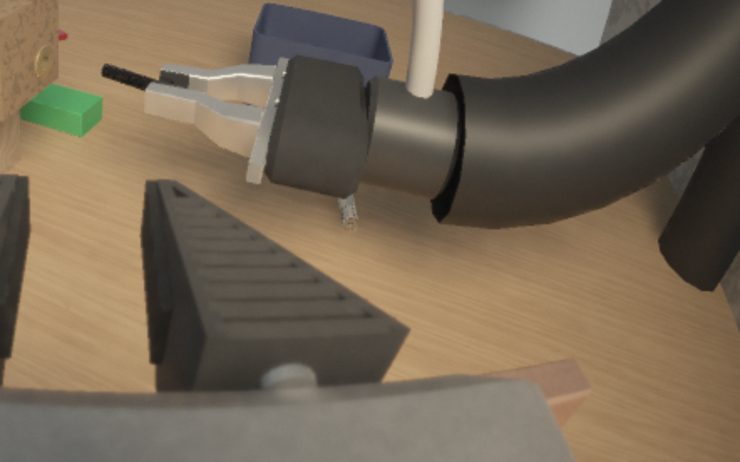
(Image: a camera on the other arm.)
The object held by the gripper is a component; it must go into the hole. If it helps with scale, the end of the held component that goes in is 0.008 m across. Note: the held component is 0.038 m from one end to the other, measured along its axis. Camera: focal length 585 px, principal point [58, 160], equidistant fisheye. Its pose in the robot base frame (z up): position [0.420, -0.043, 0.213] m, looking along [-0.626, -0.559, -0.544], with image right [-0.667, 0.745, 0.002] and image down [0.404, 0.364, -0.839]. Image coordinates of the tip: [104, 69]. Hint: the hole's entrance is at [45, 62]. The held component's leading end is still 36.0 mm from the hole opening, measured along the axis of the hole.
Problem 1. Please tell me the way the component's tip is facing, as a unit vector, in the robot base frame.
[0.14, -0.99, 0.05]
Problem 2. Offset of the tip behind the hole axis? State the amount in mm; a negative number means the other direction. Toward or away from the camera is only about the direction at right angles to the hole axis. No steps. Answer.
-2
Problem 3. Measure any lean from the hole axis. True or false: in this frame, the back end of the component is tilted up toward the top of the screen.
False
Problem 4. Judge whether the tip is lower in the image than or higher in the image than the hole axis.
higher
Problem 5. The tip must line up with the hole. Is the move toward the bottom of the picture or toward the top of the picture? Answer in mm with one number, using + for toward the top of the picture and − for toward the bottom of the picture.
-3
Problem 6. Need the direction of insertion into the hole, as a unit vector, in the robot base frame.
[0.24, -0.97, 0.00]
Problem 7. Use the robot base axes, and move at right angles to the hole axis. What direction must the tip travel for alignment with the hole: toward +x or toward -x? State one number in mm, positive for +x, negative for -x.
0
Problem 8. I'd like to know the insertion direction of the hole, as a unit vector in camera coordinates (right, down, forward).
[-0.88, -0.26, 0.40]
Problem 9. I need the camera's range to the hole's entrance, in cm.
32.6 cm
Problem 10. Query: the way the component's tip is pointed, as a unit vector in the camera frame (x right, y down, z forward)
[-0.83, -0.35, 0.44]
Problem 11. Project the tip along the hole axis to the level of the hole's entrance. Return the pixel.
[44, 57]
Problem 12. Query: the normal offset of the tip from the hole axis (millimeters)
3 mm
